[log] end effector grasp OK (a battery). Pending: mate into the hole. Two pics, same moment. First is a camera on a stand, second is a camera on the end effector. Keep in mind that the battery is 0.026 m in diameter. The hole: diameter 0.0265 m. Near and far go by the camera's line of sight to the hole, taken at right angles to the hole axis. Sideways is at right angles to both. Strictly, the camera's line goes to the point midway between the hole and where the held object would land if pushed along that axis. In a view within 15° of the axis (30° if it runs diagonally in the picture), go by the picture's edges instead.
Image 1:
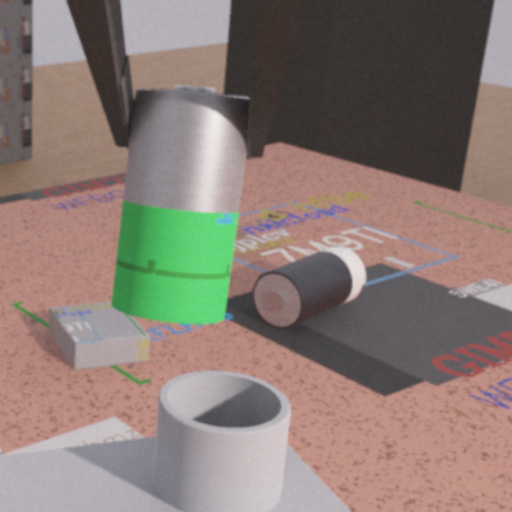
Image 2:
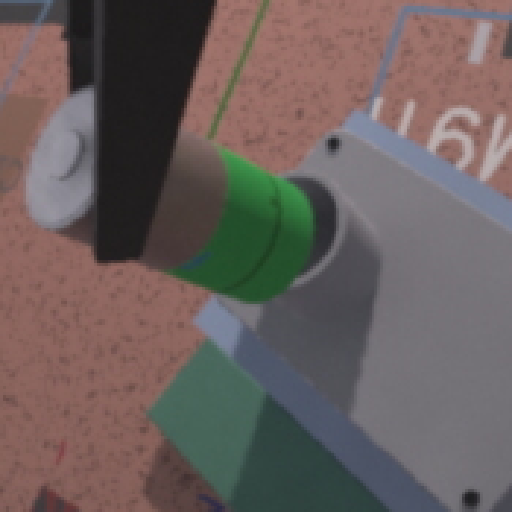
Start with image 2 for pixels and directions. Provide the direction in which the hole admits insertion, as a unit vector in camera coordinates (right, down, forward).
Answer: [0.65, 0.36, 0.67]
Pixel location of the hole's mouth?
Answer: (286, 228)
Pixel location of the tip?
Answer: (264, 242)
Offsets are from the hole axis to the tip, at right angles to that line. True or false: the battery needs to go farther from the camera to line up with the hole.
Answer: True
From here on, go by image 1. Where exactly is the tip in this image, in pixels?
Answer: (166, 312)
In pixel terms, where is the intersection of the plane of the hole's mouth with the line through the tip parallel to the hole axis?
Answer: (161, 393)
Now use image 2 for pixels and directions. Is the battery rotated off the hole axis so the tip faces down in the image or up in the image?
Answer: Up
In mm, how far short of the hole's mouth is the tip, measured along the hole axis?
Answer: 21.5 mm
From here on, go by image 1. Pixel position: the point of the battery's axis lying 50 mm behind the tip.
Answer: (194, 92)
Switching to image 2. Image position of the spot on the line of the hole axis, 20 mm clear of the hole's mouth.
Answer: (245, 192)
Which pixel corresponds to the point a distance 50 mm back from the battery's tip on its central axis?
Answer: (68, 155)
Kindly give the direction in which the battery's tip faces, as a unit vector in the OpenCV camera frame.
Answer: [0.80, 0.28, 0.52]
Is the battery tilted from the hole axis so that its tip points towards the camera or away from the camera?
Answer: Towards
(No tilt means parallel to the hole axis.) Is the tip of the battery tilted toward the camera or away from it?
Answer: toward
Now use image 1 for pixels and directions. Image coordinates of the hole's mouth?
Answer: (223, 399)
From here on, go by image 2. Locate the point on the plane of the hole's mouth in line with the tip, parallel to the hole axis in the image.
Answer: (307, 278)
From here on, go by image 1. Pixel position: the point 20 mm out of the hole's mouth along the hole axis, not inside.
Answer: (230, 323)
